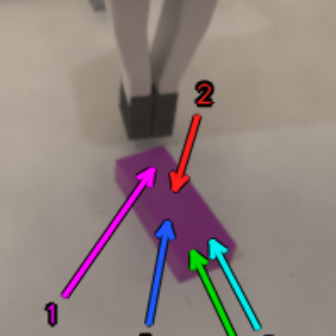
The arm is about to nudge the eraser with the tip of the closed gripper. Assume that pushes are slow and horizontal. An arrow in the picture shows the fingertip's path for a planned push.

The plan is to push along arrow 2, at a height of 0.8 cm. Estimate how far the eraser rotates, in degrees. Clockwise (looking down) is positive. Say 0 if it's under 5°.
-23
